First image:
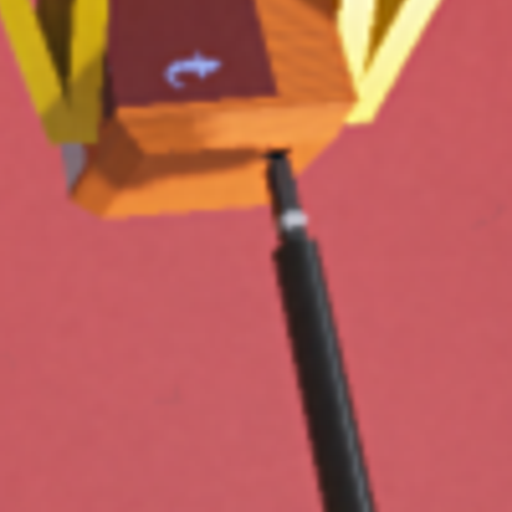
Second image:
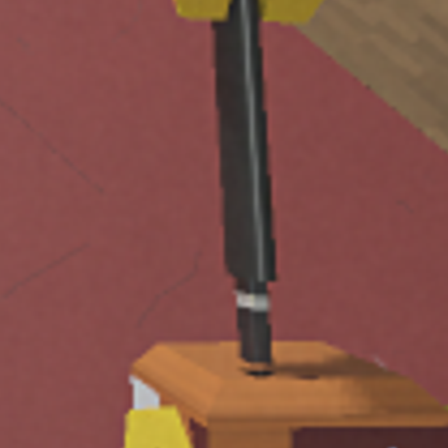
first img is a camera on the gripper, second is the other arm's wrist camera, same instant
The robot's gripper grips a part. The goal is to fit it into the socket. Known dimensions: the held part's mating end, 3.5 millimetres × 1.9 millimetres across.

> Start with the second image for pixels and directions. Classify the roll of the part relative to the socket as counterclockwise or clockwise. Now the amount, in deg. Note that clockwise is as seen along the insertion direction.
Can't tell exactly from this view: probably between 37.0° clockwise and 10.0° counterclockwise. A closer look or another angle would help.
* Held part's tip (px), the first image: [277, 164]
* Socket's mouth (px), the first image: [275, 154]
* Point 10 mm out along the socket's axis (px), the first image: [304, 273]
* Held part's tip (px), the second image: [256, 362]
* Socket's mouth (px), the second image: [257, 372]
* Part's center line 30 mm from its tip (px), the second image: [235, 22]
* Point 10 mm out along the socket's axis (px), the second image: [246, 252]
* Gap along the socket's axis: 1 mm
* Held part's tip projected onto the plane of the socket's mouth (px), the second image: [257, 372]
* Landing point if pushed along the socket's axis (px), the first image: [274, 155]
